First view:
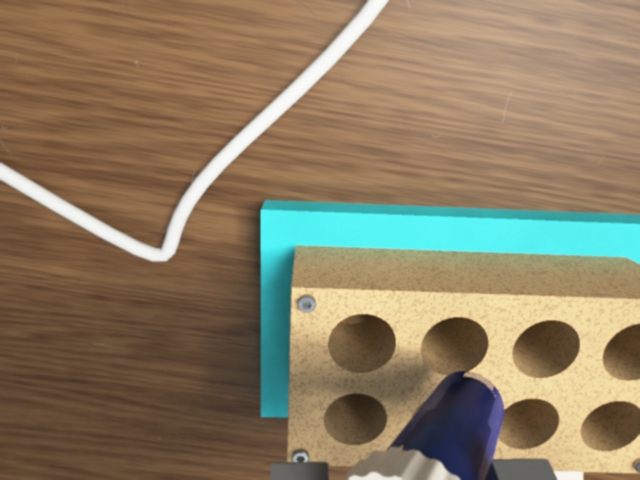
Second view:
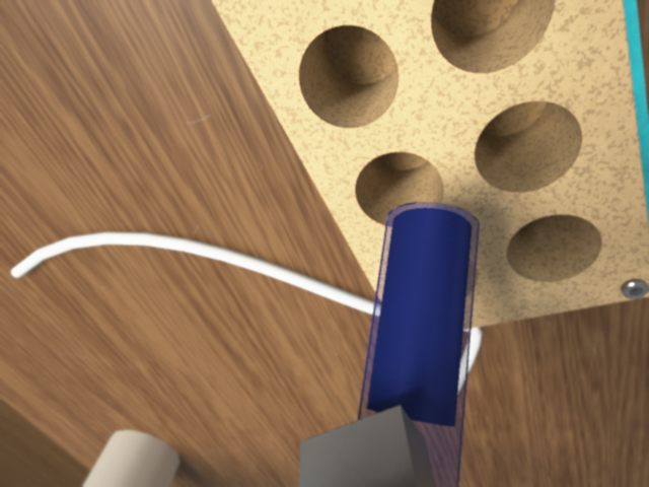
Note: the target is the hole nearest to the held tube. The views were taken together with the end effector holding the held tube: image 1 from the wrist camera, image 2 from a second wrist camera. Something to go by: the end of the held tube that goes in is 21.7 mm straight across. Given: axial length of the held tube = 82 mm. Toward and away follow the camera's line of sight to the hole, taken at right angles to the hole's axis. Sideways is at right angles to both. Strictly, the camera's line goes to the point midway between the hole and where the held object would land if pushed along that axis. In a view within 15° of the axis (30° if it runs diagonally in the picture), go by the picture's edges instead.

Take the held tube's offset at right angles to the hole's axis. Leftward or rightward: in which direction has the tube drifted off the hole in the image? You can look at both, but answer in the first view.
Leftward
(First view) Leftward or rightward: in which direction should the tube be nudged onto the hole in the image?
Rightward
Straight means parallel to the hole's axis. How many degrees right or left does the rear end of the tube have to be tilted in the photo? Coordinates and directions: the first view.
15° right.
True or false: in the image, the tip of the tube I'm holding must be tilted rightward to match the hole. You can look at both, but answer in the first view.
False
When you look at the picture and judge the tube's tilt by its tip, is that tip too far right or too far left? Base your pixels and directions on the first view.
The tip is too far right.
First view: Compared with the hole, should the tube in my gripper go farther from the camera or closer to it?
It should go closer to the camera.
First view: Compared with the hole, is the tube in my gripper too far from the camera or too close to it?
It's too far from the camera.
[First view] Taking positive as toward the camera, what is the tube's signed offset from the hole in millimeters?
-8.3 mm
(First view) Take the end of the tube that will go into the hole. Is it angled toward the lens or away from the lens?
Away from the lens
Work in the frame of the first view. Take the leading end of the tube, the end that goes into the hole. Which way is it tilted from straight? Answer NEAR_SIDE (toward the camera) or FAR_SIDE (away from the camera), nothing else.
FAR_SIDE
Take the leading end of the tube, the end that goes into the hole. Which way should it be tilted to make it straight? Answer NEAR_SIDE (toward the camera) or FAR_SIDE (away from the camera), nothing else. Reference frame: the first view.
NEAR_SIDE
